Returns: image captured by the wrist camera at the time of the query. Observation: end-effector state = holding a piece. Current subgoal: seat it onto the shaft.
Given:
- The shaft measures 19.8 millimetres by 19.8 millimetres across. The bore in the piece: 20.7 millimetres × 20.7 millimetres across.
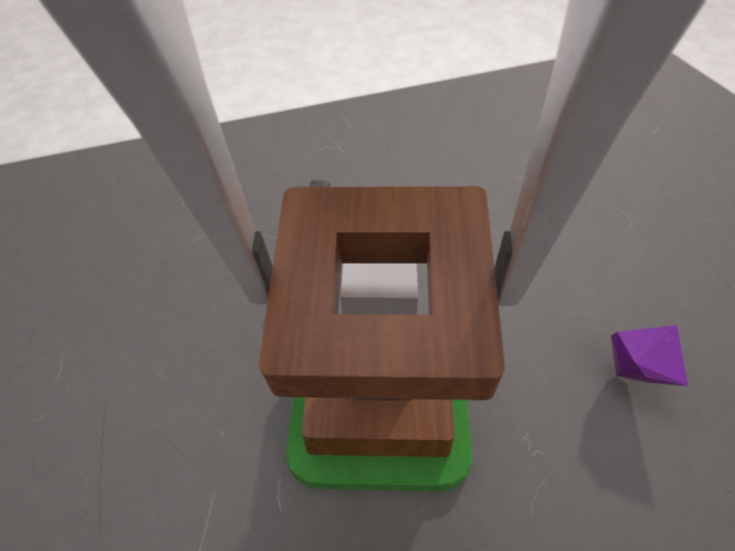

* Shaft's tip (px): [379, 269]

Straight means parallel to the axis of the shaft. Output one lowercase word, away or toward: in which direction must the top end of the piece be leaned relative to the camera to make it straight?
away

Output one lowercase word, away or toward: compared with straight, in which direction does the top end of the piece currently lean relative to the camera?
toward

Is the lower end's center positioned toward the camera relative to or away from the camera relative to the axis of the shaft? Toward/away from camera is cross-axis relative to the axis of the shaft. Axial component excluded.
Toward

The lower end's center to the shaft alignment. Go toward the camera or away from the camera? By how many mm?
19 mm away
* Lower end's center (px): [383, 300]
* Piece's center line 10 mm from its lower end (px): [382, 277]

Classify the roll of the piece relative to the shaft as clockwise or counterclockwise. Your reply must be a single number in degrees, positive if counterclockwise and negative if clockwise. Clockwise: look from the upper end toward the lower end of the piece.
-1
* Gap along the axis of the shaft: 10 mm
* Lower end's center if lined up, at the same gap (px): [379, 243]

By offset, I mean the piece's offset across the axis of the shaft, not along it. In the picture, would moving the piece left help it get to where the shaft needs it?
Yes

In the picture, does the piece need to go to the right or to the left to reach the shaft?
It needs to go to the left.
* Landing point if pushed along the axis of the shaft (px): [383, 325]

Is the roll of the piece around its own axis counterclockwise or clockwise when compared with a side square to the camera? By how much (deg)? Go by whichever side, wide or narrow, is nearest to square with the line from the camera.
3° clockwise

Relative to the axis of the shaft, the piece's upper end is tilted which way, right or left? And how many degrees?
2° left
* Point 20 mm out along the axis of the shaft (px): [380, 213]
